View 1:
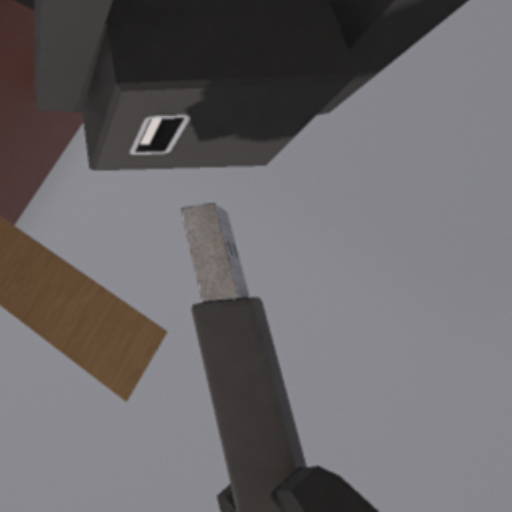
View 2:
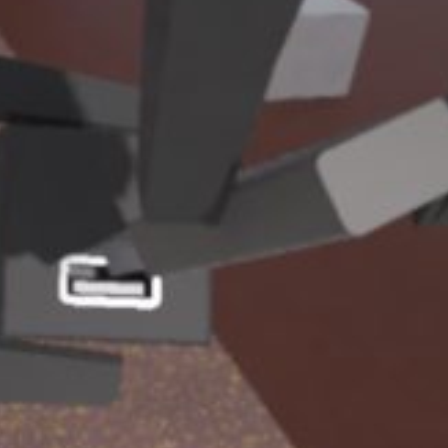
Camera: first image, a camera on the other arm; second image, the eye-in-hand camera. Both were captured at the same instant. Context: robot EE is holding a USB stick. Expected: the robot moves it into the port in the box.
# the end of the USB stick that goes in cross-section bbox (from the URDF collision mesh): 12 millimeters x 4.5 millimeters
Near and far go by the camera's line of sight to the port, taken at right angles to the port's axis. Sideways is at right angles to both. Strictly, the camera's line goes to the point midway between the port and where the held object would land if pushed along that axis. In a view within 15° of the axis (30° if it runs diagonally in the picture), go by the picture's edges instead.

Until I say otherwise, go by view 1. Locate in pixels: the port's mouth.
(158, 136)

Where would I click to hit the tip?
(204, 209)

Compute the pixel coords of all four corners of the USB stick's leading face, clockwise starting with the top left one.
(179, 207), (215, 201), (227, 210), (195, 215)

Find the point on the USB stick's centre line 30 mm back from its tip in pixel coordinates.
(266, 458)

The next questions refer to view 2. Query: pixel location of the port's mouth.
(110, 281)

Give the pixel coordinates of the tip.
(143, 242)

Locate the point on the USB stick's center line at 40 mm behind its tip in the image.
(347, 180)

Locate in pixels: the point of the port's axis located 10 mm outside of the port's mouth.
(132, 279)

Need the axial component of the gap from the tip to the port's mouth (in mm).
10.9 mm

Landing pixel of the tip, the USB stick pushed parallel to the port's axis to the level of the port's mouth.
(118, 247)

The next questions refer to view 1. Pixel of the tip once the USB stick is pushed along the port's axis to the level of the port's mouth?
(188, 137)

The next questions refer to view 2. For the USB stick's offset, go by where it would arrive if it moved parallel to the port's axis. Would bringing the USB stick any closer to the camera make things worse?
No

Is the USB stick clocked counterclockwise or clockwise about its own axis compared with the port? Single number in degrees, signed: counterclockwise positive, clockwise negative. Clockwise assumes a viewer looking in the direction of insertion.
26

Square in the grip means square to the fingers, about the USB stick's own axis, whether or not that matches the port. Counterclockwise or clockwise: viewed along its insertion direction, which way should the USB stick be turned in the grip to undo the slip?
It should be turned clockwise in the grip.

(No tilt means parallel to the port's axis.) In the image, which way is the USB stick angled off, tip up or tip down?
Tip down

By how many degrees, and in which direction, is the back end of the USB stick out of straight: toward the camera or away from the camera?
9°, away from the camera

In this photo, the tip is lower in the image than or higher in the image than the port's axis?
Higher
